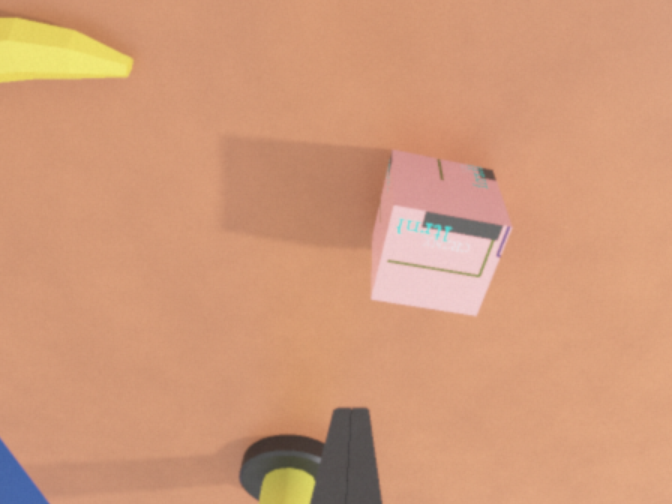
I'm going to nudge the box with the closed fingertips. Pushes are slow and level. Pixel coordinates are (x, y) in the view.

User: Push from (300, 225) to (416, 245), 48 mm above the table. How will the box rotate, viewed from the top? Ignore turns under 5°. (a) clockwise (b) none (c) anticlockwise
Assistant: b
